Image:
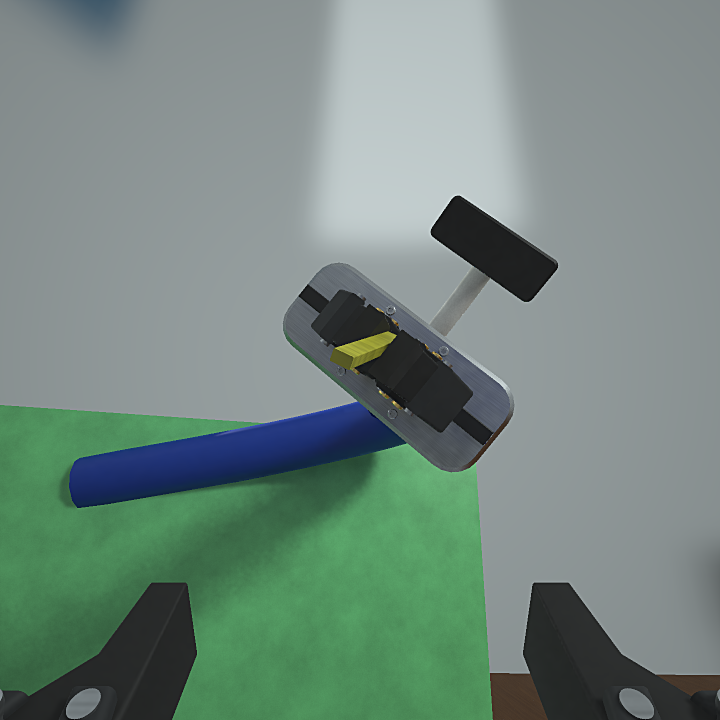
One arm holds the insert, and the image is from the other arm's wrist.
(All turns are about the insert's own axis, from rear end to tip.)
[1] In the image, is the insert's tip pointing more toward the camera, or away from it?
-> Toward
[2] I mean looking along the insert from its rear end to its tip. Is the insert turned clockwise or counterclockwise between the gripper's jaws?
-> Clockwise
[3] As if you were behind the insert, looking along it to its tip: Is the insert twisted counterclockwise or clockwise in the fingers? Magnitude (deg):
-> 14° clockwise
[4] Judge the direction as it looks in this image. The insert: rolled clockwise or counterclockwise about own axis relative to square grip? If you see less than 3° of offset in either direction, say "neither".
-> Counterclockwise
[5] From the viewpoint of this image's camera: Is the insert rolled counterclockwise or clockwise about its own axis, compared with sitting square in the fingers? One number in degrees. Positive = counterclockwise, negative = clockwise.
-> 14
